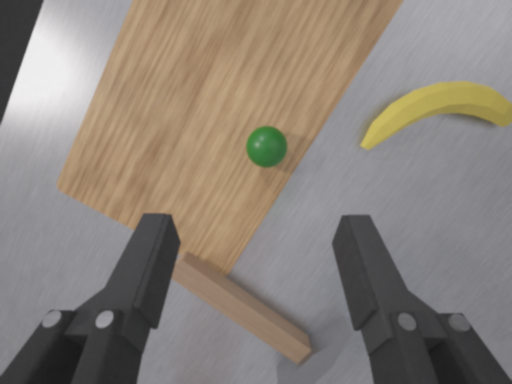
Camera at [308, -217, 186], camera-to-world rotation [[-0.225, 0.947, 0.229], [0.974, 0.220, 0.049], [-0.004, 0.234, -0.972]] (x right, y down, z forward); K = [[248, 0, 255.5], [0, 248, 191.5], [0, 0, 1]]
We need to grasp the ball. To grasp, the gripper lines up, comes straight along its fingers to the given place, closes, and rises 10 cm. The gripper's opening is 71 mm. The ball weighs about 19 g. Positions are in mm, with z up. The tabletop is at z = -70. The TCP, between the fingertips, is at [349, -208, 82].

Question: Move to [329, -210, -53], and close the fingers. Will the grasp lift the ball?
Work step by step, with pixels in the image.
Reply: Open fingertips: [221, 155] and [296, 156]
Their height above the table: 17 mm
Way in: clear.
The fingers overlap it by 17 mm from their tips.
Width at the pads: 37 mm
Once gripped, the pads press on it about 5° from head-on.
Weight: about 19 g
Center of mass: [266, 147]
The pads can hold that.
Answer: Yes
